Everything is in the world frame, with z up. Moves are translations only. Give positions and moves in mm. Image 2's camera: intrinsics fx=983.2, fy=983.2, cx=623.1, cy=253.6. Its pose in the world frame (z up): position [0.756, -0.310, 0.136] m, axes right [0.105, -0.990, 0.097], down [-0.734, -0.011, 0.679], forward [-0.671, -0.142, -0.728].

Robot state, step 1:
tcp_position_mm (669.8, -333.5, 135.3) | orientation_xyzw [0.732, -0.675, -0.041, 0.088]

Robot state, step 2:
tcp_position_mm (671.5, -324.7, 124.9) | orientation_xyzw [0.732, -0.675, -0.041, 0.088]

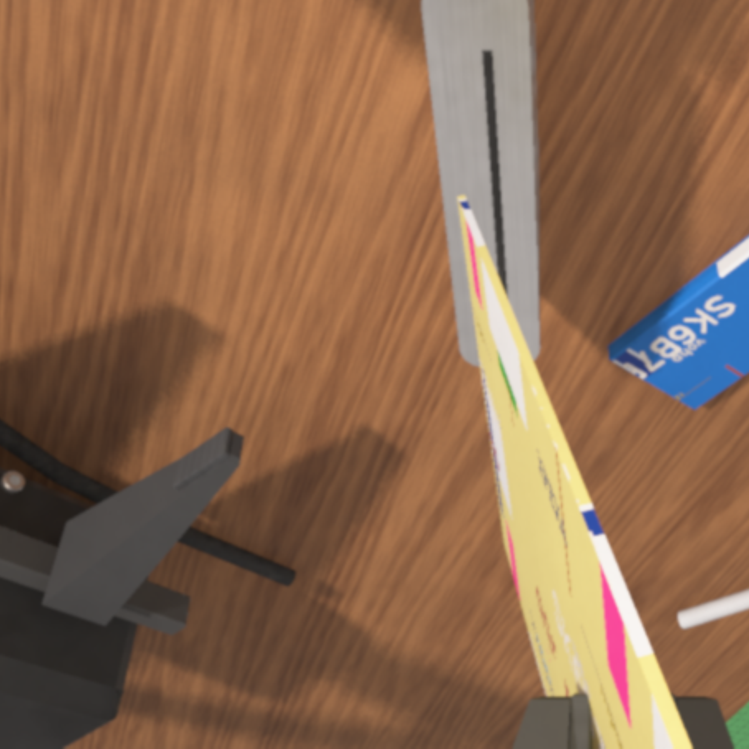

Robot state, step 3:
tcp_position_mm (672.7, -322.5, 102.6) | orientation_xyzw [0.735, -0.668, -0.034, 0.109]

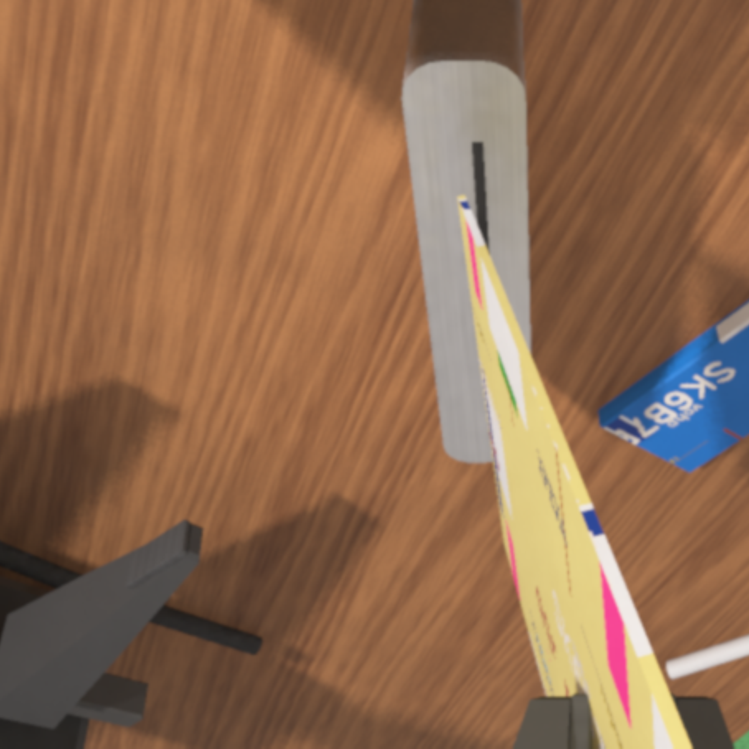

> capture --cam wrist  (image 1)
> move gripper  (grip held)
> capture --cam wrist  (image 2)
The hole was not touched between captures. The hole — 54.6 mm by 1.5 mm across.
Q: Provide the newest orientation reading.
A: [0.735, -0.668, -0.034, 0.109]
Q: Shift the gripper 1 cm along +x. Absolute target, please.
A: (682.7, -322.5, 102.6)
